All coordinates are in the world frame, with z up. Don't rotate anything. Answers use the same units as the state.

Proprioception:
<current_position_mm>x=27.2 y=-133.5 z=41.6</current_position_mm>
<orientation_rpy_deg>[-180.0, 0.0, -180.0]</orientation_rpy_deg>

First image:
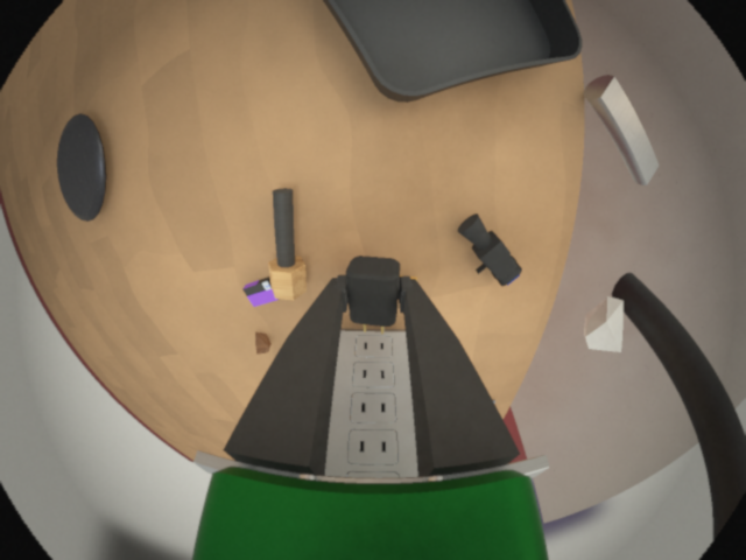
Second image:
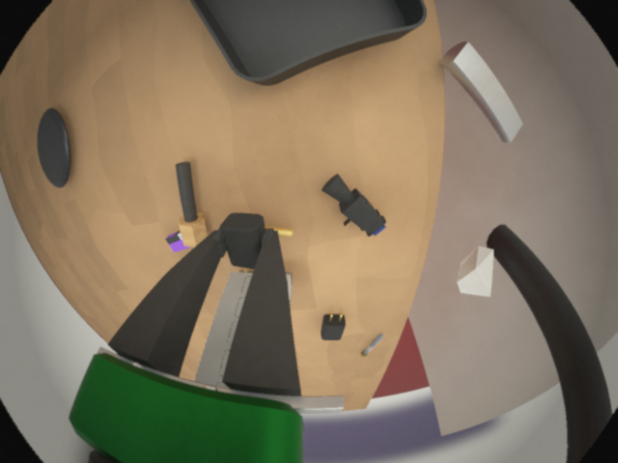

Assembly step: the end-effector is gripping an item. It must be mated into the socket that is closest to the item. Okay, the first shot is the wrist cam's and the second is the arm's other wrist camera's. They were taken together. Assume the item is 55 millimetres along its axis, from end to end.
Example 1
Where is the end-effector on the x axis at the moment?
27.2 mm

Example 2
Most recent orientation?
[-180.0, 0.0, -180.0]

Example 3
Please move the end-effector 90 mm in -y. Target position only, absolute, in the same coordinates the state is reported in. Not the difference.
x=27.2 y=-223.5 z=41.6
